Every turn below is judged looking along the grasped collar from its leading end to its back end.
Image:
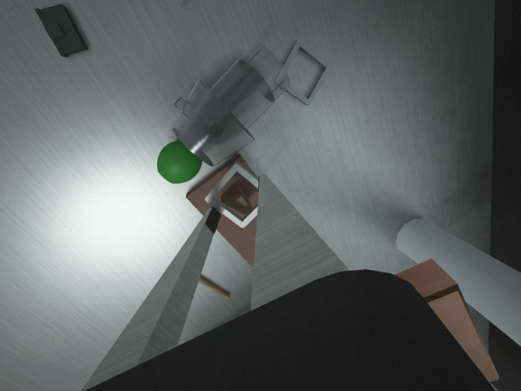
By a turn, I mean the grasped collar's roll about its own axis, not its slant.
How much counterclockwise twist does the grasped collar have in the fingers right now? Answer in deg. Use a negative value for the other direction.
-14
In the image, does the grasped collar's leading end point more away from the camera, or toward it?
Away
